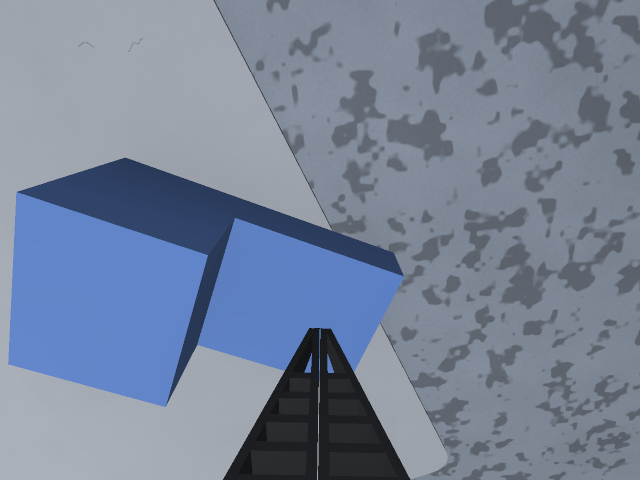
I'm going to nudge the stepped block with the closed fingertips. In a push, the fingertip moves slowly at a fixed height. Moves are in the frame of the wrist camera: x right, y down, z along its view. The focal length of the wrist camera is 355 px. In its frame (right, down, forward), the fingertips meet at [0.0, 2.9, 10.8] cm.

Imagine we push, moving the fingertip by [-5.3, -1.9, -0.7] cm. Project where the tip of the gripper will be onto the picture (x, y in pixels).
[135, 275]

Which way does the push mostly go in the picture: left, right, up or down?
left

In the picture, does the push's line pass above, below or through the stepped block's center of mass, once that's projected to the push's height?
Through it

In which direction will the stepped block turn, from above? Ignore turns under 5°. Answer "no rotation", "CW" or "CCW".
no rotation

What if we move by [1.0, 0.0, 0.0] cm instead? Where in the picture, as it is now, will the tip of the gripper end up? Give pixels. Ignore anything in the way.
[353, 335]

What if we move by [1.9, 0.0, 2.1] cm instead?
[372, 320]
